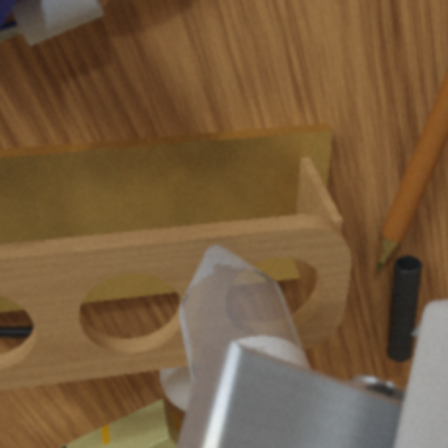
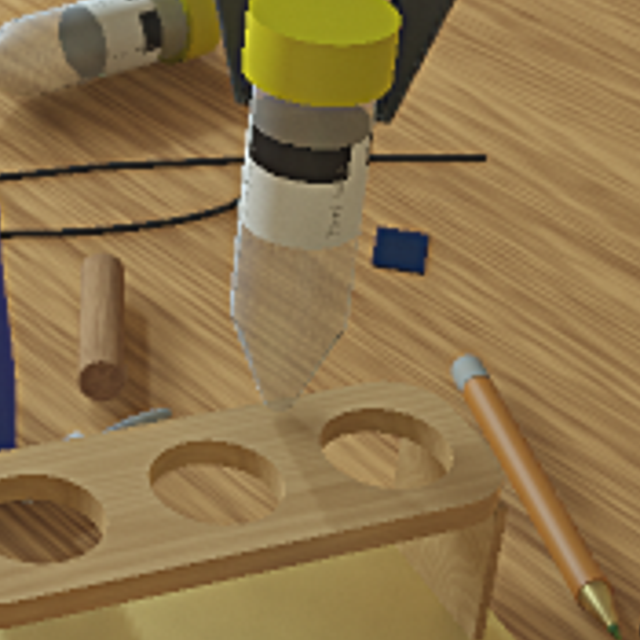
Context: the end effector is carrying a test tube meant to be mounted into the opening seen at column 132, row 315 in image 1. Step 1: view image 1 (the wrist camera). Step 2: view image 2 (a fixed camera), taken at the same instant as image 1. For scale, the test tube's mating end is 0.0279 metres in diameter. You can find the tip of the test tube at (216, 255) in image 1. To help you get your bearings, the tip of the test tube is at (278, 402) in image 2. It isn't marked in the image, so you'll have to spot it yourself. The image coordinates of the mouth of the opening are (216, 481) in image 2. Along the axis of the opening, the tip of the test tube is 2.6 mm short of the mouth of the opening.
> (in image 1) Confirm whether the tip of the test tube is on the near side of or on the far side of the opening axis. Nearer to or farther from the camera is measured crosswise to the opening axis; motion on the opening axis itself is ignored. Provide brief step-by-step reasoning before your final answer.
Image 1: tip at (216, 255), opening at (132, 315)
Image 2: tip at (278, 402), opening at (216, 481)
Let g be the gap along the axis, d the offset away from image 1's camera, and s the offset to the right in image 1
s ≈ 27.9 mm
In image 1 it looks -13.8 mm out along the axis: 0.64 g + 0.76 d - 0.07 s = -13.8
In image 2 it looks 20.3 mm out along the axis: 0.8 g - 0.48 d + 0.35 s = 20.3
Solving: g = 2.5 mm, d = -17.7 mm
Answer: near side
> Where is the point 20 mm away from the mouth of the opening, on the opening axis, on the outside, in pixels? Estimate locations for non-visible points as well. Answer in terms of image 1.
(138, 360)
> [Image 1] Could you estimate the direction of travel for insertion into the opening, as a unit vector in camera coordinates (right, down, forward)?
[-0.21, -0.70, 0.68]
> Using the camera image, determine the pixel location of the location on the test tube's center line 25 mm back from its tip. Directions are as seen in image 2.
(288, 314)
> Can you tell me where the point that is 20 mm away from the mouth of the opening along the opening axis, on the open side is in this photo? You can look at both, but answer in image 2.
(225, 409)
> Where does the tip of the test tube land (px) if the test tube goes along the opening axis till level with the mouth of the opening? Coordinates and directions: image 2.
(276, 411)
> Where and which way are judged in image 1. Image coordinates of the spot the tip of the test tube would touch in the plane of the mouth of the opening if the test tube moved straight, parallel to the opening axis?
(214, 250)
